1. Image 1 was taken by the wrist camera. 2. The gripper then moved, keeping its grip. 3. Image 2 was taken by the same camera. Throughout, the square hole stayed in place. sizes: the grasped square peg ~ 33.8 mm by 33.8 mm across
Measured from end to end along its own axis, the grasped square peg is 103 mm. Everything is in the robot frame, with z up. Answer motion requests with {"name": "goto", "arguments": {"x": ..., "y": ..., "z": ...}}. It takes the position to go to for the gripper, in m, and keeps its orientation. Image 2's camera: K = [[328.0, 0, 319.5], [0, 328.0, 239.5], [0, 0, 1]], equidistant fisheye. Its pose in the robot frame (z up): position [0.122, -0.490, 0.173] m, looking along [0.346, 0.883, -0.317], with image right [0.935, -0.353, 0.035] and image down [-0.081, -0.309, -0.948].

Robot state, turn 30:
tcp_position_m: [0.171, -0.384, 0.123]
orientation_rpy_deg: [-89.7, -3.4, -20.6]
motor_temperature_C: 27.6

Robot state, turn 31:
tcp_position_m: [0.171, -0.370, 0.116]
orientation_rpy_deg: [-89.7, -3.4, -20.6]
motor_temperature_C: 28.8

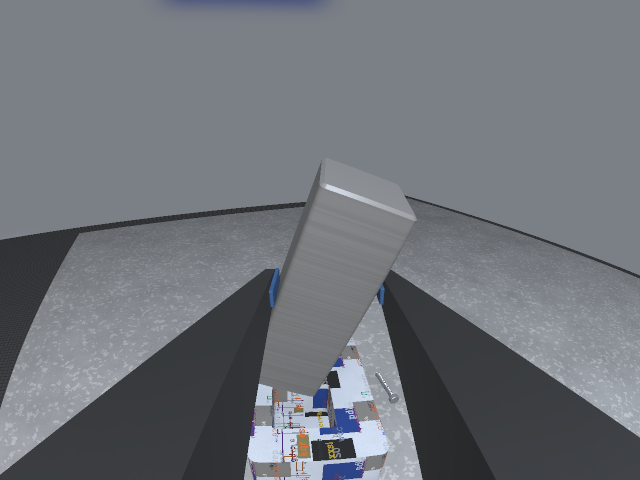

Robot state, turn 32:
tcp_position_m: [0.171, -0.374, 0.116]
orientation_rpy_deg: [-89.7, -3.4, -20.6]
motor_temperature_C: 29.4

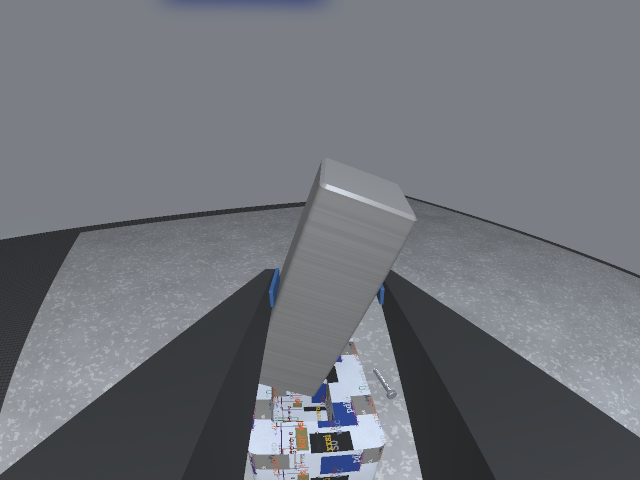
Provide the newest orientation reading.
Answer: [-89.7, -3.4, -20.6]

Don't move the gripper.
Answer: {"name": "goto", "arguments": {"x": 0.171, "y": -0.374, "z": 0.116}}

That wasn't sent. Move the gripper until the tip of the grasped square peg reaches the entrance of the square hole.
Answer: {"name": "goto", "arguments": {"x": 0.179, "y": -0.377, "z": 0.090}}

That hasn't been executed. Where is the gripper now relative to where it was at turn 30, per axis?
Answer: [0.000, 0.010, -0.007]
